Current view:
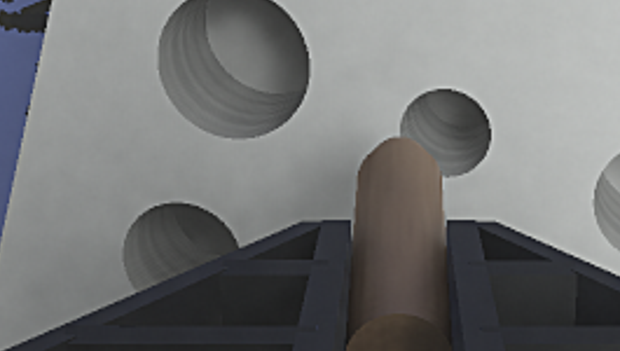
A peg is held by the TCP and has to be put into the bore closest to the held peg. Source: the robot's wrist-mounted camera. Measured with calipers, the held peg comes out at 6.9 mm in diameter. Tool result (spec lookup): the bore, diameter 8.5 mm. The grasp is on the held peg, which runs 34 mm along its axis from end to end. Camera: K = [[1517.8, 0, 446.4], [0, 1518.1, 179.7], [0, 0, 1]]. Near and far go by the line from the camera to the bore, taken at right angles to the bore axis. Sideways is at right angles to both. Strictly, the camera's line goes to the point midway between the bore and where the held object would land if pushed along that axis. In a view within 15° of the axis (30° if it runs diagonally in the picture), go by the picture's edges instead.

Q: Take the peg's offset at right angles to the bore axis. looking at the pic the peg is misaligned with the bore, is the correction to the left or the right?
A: to the right

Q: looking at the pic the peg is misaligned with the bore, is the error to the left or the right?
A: to the left

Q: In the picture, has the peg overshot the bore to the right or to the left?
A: It has overshot to the left.

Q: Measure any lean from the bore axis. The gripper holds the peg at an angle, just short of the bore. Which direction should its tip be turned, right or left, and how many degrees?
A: Right, 9 degrees

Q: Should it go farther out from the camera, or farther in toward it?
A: Farther out from the camera, 0.8 mm.

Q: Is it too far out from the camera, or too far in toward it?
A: Too far in toward the camera, 0.8 mm.

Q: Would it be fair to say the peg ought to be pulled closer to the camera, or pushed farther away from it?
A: pushed
